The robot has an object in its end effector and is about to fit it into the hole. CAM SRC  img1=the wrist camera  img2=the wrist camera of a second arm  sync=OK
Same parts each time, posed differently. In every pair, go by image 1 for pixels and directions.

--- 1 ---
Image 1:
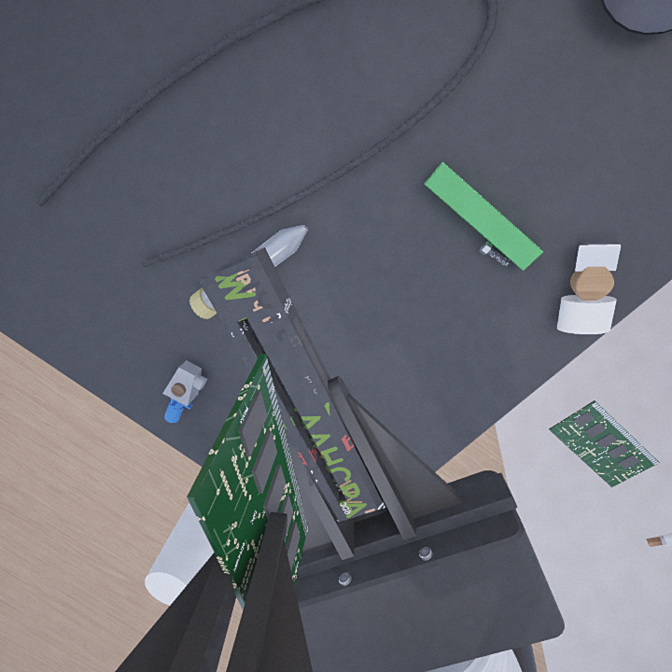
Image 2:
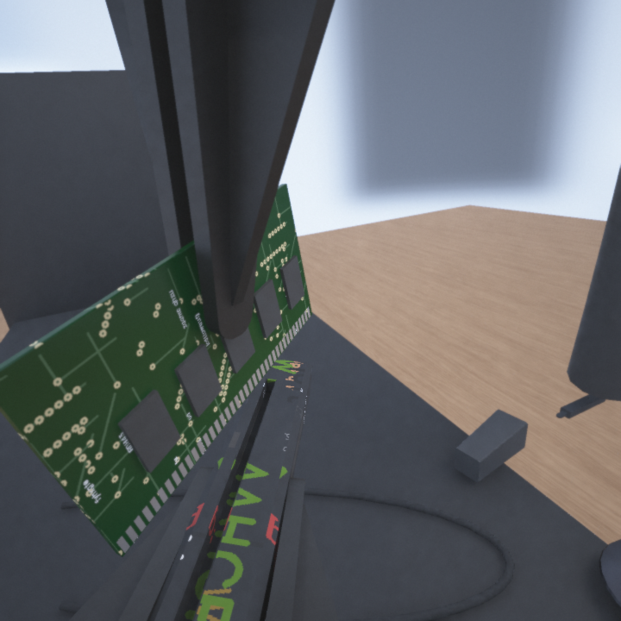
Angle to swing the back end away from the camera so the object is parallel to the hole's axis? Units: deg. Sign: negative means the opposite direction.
-15.3
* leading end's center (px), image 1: [288, 454]
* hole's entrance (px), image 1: [296, 419]
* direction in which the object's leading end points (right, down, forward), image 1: [0.17, -0.58, 0.80]

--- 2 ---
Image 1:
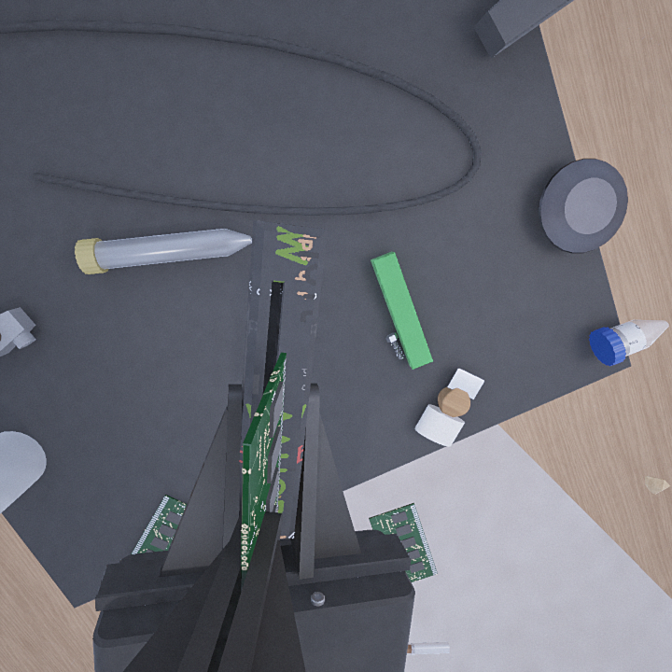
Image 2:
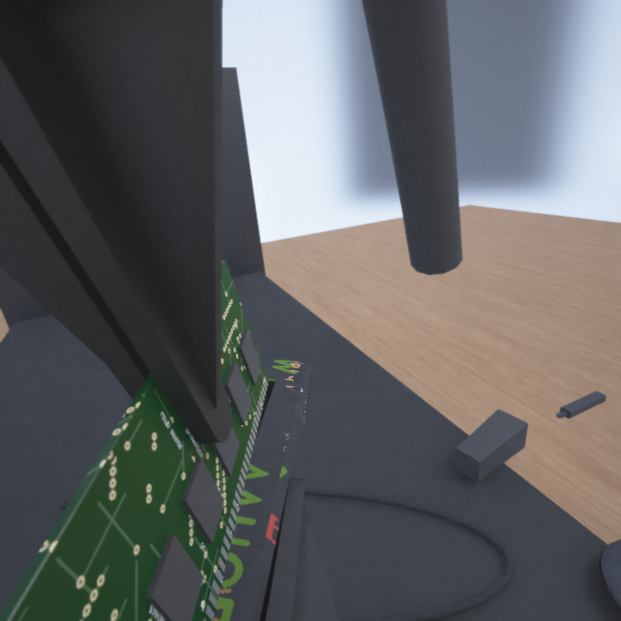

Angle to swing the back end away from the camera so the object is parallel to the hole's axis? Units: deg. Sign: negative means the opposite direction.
-4.0
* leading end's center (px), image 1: [277, 465]
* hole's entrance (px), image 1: [267, 409]
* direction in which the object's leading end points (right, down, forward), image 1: [0.05, -0.38, 0.92]

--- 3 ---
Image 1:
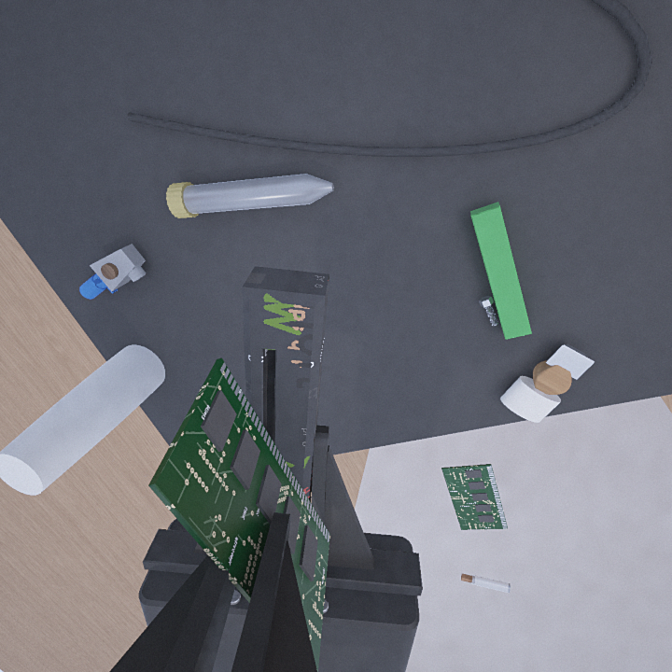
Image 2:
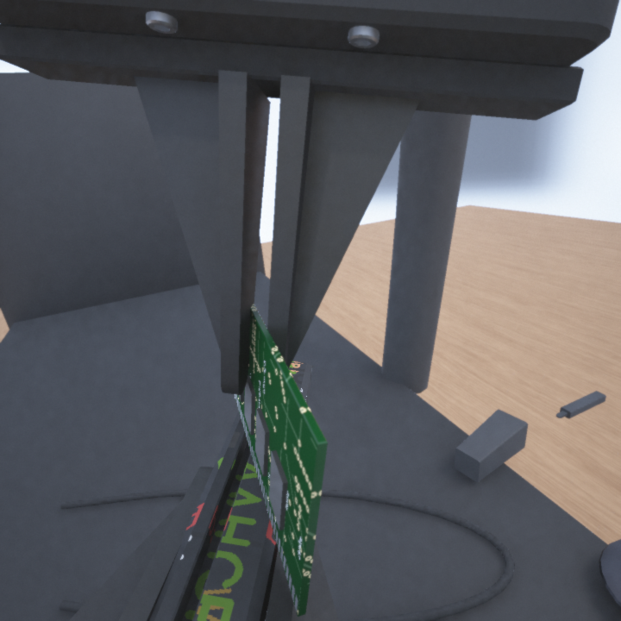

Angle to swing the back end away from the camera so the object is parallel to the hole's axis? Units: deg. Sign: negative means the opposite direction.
0.0
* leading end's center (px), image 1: [281, 457]
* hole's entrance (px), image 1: [268, 457]
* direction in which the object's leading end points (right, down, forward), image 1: [0.07, -0.52, 0.85]

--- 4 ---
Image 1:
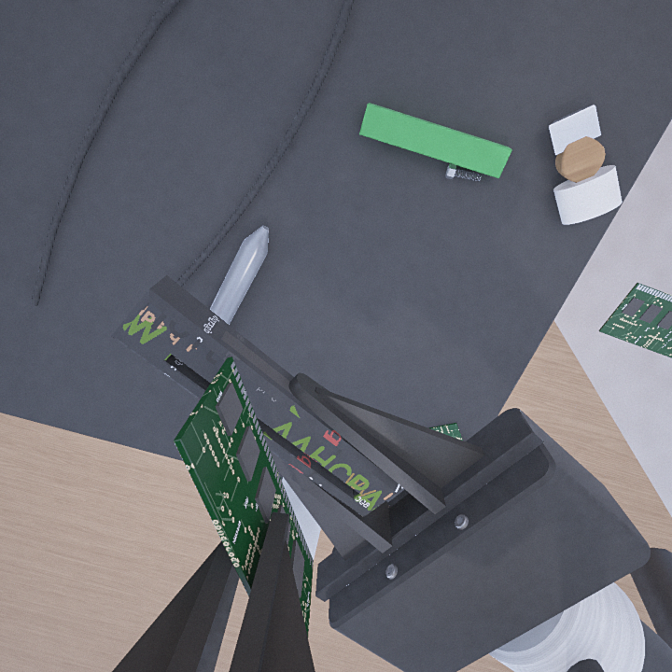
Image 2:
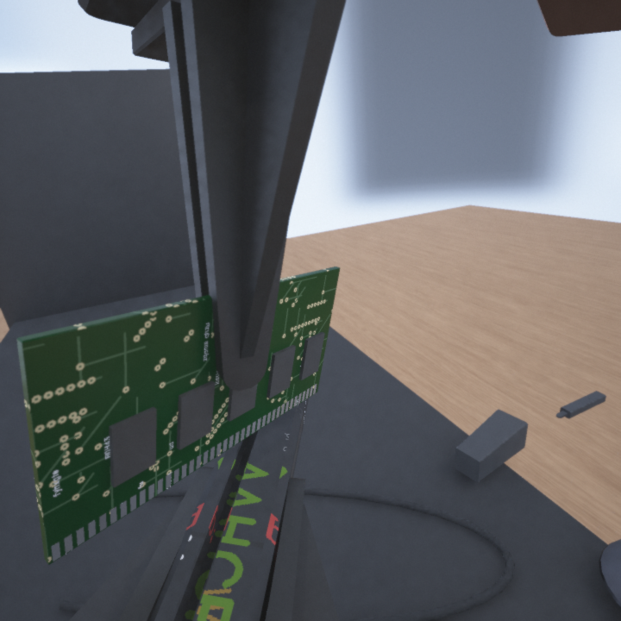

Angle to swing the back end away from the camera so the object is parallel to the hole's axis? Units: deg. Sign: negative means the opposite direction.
5.0
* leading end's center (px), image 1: [274, 468]
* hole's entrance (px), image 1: [269, 433]
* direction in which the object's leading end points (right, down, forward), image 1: [0.01, -0.34, 0.94]

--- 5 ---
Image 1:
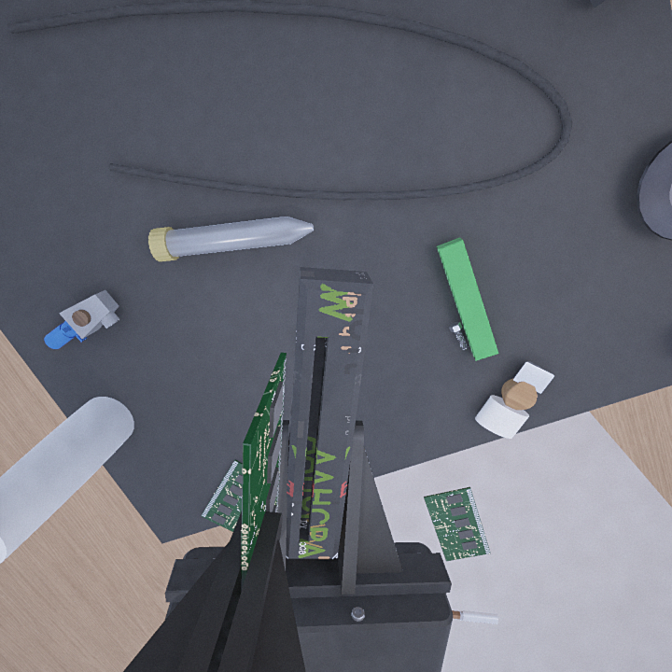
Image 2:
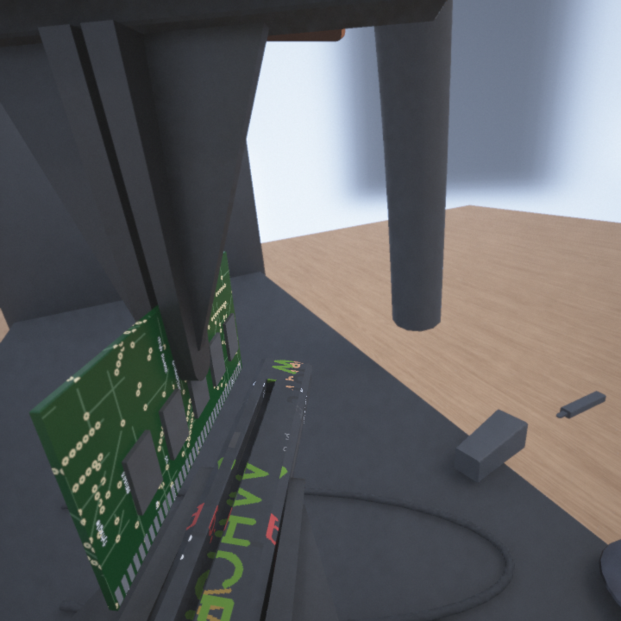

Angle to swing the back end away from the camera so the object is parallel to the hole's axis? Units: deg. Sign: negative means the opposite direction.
0.5
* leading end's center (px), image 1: [277, 465]
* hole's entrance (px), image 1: [311, 451]
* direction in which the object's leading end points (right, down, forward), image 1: [0.05, -0.38, 0.92]

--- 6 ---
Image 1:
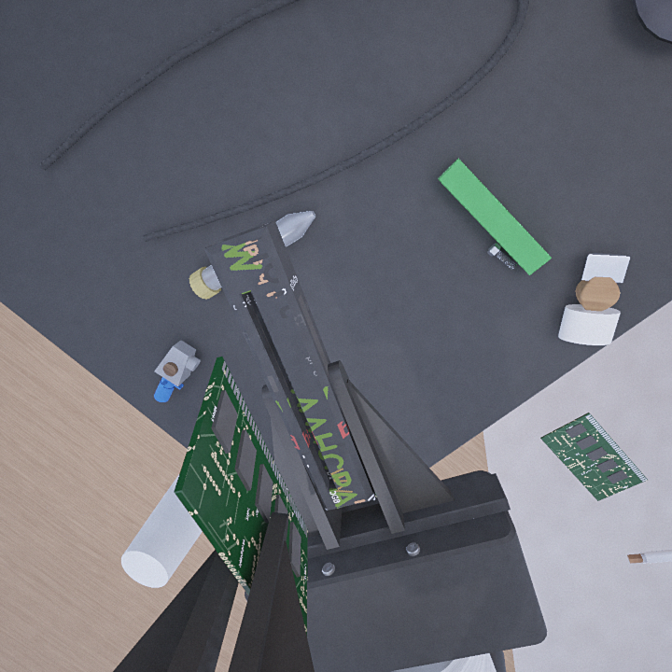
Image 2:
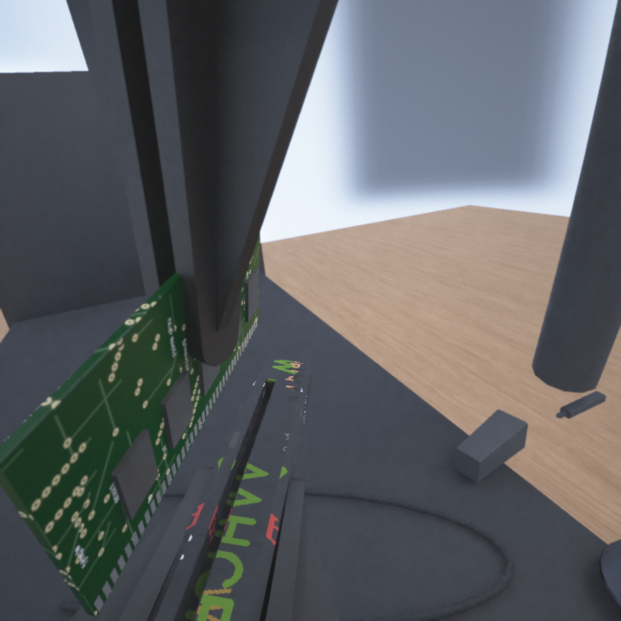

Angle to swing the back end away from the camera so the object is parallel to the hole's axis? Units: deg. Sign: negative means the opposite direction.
-8.2
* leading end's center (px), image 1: [269, 456]
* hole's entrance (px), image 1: [293, 401]
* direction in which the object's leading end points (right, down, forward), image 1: [-0.05, -0.54, 0.84]
